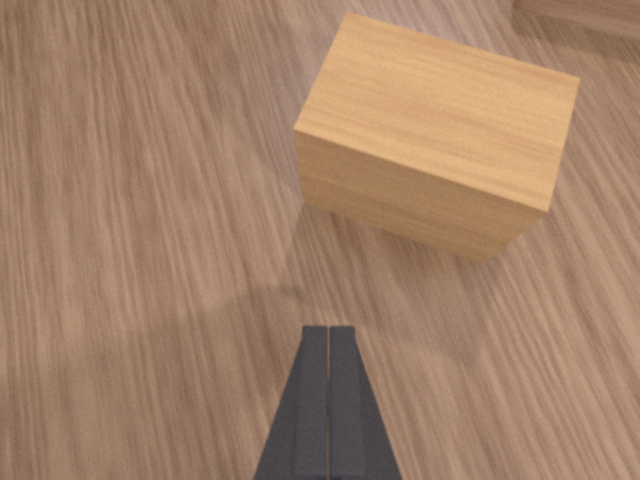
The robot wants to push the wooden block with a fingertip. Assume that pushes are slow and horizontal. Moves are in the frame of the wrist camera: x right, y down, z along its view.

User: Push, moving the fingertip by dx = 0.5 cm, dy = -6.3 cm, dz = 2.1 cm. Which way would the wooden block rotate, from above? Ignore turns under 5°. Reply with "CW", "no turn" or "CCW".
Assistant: CW
